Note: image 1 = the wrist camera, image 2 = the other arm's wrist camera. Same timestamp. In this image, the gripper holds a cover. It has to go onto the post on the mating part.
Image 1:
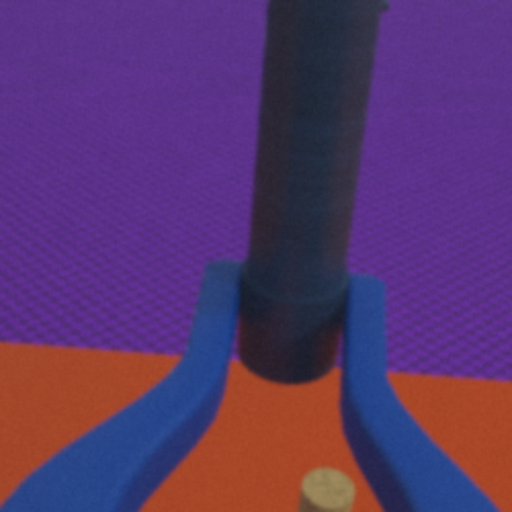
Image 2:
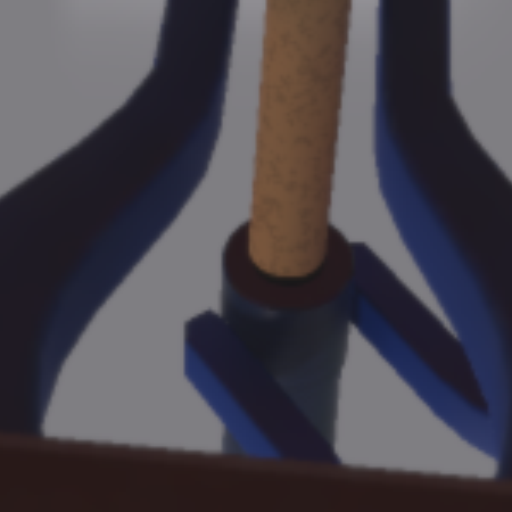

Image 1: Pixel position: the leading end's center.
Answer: (287, 352)
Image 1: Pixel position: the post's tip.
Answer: (328, 487)
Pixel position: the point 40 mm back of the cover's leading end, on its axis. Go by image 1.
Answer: (321, 29)
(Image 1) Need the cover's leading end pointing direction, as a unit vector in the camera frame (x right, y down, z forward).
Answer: [-0.08, 0.84, 0.53]
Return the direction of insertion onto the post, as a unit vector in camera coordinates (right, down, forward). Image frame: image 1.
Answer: [-0.11, 0.84, 0.53]
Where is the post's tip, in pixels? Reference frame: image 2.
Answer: (287, 248)
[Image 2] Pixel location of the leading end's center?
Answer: (288, 257)
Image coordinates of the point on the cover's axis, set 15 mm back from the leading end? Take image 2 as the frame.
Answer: (282, 367)
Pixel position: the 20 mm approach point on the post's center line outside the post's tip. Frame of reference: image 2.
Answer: (272, 411)
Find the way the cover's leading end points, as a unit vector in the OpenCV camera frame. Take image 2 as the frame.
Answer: [0.04, -0.81, -0.58]
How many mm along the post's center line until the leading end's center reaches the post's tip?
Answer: 12 mm
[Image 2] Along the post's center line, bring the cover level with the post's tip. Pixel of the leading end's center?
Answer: (297, 155)
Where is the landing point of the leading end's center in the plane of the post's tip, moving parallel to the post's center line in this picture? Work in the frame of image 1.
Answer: (275, 431)
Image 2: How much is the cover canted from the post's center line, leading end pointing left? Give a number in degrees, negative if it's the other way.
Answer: 1
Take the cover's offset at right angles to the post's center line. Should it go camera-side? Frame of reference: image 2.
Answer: Yes.
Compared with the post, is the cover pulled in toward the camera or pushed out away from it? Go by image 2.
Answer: Pushed out
